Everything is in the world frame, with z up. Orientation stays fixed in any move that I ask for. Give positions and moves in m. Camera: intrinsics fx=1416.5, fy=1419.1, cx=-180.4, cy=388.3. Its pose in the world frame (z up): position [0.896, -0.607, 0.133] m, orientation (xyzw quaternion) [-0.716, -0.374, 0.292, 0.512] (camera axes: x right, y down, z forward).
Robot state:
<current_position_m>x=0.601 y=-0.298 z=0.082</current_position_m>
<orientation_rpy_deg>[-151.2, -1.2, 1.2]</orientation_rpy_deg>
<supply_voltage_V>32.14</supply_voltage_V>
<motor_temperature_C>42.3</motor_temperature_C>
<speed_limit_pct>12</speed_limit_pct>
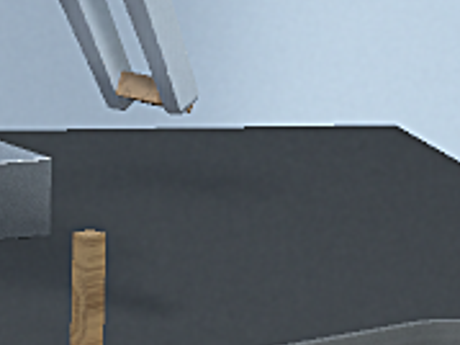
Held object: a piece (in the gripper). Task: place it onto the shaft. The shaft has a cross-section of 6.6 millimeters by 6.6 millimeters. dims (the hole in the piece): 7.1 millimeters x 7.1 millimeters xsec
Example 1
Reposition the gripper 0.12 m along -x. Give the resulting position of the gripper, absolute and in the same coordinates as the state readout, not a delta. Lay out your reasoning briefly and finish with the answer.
Now at x=0.601 y=-0.298 z=0.082
Move by x=-0.120 y=0.000 z=0.000
x: 0.601 - 0.120 = 0.481
y: -0.298 + 0.000 = -0.298
z: 0.082 + 0.000 = 0.082
Final answer: x=0.481 y=-0.298 z=0.082
